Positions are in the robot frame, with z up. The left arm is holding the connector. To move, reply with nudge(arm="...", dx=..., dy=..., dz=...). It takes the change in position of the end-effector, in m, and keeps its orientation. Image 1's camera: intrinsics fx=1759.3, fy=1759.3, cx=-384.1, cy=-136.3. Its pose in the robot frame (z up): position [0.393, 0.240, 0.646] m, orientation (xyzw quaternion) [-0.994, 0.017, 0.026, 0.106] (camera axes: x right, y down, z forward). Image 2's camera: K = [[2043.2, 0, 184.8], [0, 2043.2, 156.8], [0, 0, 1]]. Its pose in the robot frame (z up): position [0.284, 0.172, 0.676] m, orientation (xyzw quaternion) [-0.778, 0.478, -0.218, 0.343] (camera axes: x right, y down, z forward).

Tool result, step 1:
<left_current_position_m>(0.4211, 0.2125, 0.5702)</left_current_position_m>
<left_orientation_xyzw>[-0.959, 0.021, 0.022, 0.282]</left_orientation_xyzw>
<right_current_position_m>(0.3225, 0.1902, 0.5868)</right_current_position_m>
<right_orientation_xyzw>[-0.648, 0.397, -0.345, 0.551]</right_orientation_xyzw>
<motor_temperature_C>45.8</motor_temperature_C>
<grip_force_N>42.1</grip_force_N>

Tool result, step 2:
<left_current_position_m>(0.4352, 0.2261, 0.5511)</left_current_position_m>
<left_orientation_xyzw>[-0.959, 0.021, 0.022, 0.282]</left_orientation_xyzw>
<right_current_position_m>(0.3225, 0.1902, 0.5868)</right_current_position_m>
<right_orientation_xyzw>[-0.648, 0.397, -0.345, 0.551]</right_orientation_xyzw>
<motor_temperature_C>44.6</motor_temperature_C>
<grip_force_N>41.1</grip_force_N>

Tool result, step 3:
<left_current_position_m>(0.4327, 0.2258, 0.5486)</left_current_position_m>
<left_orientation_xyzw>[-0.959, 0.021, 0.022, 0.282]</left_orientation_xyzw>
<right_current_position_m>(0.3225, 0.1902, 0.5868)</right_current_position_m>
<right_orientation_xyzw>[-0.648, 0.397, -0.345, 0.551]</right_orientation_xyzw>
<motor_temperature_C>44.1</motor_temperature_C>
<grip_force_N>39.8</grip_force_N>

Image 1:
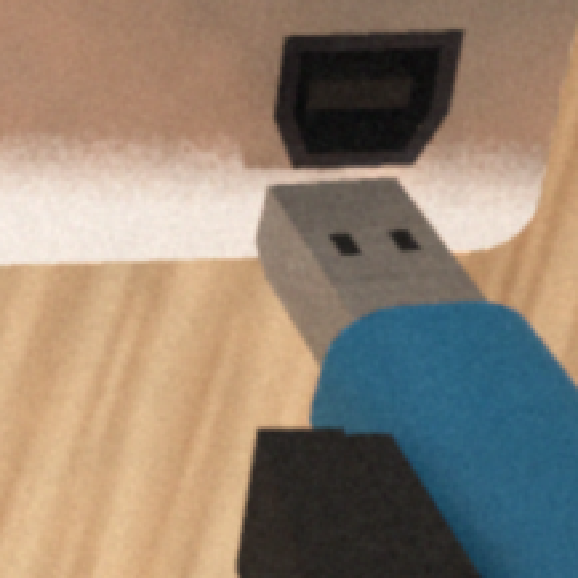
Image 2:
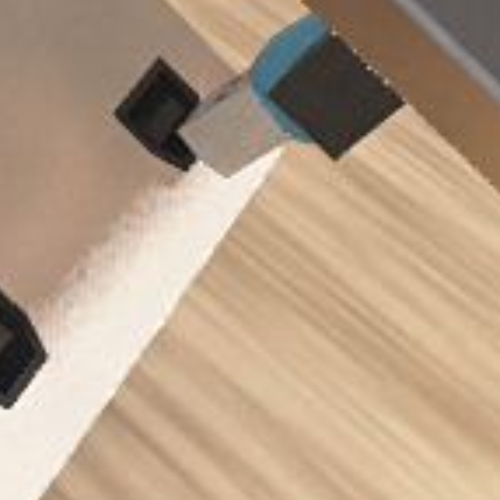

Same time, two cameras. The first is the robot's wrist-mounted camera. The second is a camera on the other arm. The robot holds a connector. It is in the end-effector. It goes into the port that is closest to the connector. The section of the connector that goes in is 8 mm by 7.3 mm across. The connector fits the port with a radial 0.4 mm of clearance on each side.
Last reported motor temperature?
44.1 C

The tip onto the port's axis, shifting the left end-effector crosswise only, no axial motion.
nudge(arm="left", dx=0.0050, dy=0.0027, dz=0.0022)

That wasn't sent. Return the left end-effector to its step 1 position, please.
nudge(arm="left", dx=-0.0116, dy=-0.0133, dz=0.0216)
